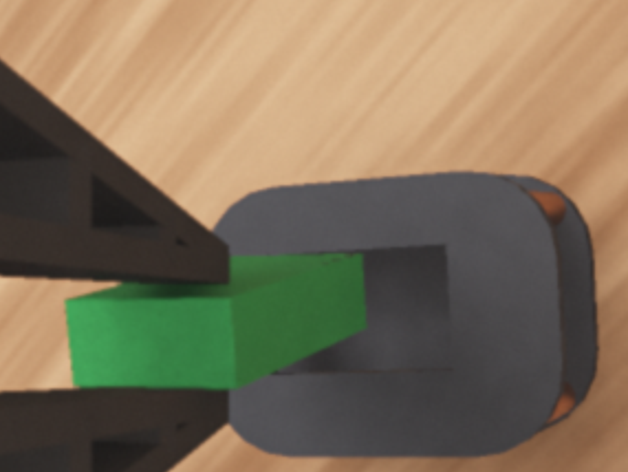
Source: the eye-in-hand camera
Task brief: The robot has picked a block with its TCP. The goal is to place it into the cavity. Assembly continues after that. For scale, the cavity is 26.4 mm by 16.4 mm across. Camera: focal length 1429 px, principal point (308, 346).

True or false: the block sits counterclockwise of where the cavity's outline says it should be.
False.

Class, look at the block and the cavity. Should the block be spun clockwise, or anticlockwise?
anticlockwise

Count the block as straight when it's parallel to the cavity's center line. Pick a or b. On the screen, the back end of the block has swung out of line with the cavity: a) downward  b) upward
a

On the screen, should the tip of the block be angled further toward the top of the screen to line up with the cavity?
No

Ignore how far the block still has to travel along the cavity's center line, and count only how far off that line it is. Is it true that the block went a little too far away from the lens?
Yes

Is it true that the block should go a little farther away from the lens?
No

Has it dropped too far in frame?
No

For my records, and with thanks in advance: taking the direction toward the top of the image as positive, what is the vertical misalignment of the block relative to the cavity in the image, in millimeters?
+3.8 mm

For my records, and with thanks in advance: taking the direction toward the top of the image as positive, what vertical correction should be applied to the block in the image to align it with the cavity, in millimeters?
-3.8 mm
